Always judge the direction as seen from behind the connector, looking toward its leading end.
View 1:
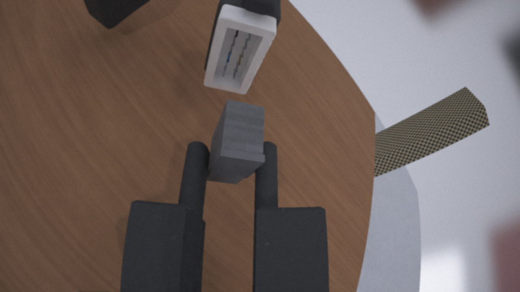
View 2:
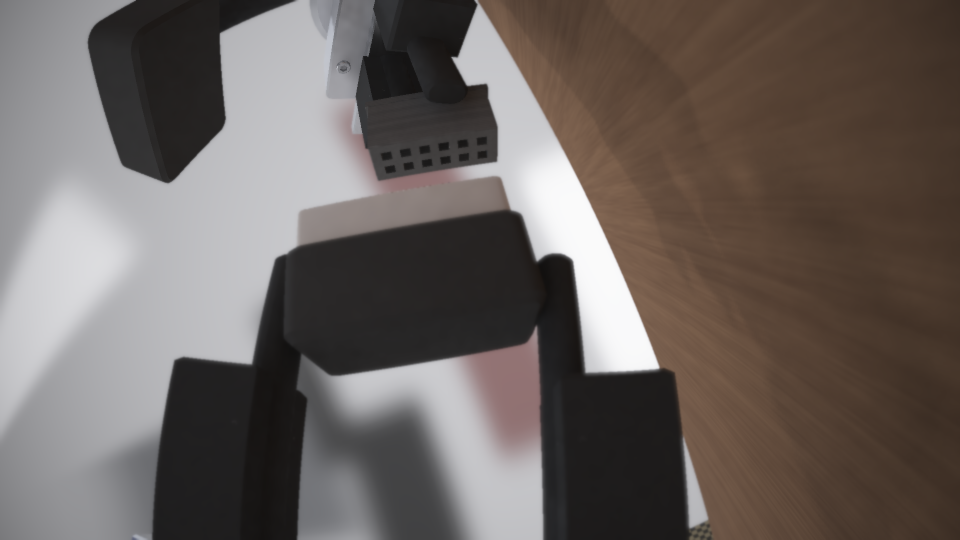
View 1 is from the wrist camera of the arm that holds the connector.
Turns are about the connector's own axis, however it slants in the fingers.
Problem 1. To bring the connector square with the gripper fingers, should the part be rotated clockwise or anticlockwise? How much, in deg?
anticlockwise, 21°
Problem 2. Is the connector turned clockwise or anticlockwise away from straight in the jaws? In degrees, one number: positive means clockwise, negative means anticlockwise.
21
